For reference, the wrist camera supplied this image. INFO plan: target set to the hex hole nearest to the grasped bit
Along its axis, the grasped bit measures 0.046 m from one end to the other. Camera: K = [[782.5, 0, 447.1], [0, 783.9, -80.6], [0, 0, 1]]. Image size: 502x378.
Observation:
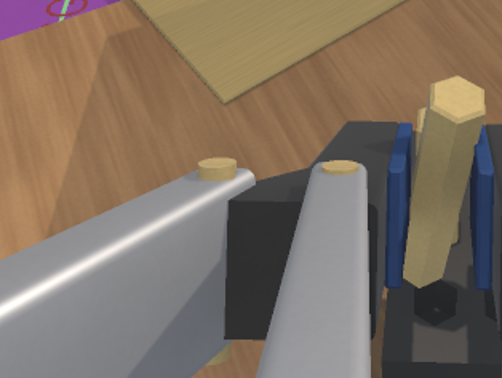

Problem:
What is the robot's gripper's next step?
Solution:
Tilt the grasped bit's back end 7 degrees left, pivoting on its leading end. Move the grasped bit 3.0 mm right. Then guide it straight in.

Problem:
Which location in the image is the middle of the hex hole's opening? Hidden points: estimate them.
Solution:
[435, 301]

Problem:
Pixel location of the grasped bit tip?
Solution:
[419, 265]

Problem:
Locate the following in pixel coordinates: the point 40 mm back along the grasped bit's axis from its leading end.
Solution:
[452, 122]

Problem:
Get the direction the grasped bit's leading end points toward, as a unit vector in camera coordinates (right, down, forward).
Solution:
[-0.15, 0.80, 0.58]

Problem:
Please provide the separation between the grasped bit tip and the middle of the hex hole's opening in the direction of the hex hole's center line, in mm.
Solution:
11.7 mm

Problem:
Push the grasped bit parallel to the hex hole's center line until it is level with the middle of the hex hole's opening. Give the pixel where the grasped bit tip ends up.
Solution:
[419, 299]
